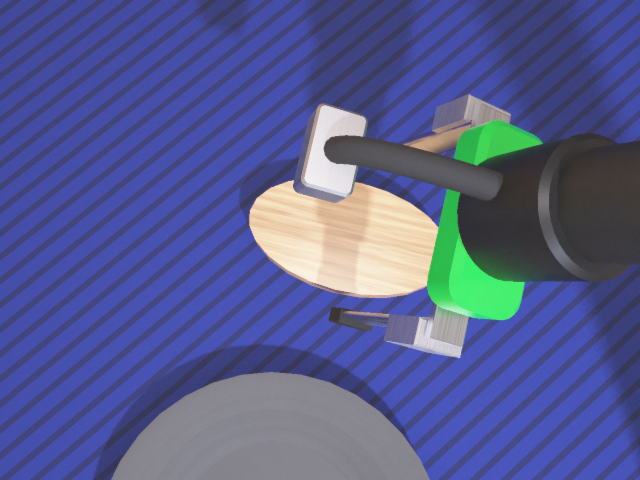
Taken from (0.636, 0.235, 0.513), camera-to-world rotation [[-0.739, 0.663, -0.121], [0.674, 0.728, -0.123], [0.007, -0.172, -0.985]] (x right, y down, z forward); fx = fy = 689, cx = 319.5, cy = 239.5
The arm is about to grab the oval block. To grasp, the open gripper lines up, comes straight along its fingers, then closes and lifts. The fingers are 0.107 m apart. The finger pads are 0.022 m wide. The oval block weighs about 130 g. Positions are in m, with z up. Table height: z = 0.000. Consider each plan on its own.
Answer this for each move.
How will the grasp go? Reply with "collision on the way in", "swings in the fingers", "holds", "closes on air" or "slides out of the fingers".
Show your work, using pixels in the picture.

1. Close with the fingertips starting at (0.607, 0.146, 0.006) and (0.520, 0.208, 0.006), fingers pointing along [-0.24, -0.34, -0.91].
Open fingertips: (263, 244) and (405, 227)
Their height above the table: 0.006 m
Way in: a finger hits the oval block at (424, 250).
Answer: collision on the way in

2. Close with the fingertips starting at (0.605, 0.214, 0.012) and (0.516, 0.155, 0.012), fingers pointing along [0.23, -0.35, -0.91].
Open fingertips: (327, 309) and (361, 170)
Their height above the table: 0.012 m
Way in: clear.
The fingers overlap it by 0.018 m from their tips.
Width at the pads: 0.079 m
Once gripped, the pads press on it head-on.
Weight: about 130 g
Center of mass: (347, 238)
The pads can hold that.
Answer: holds
